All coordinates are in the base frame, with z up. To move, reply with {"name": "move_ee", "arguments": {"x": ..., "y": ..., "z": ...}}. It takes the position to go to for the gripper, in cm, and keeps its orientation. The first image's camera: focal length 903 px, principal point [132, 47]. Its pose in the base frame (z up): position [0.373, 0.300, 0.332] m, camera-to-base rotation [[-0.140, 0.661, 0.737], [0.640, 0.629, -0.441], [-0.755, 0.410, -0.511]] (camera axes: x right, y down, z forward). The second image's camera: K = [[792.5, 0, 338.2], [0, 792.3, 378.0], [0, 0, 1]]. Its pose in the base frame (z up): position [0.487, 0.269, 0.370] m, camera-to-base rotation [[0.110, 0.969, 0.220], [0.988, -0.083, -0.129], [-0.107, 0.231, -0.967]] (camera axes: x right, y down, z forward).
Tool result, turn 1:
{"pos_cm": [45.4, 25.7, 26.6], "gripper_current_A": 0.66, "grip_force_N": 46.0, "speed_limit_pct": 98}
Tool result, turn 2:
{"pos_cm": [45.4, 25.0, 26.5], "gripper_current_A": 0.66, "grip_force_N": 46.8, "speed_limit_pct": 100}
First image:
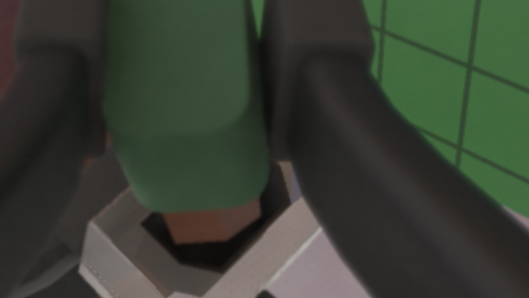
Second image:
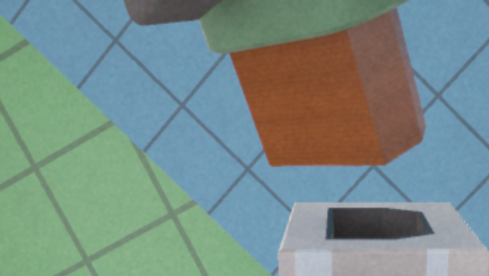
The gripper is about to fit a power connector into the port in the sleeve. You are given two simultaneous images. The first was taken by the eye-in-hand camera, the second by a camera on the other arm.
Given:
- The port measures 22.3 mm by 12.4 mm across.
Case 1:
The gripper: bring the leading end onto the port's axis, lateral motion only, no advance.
{"name": "move_ee", "arguments": {"x": 45.4, "y": 25.3, "z": 26.3}}

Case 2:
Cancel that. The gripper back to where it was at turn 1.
{"name": "move_ee", "arguments": {"x": 45.4, "y": 25.7, "z": 26.6}}
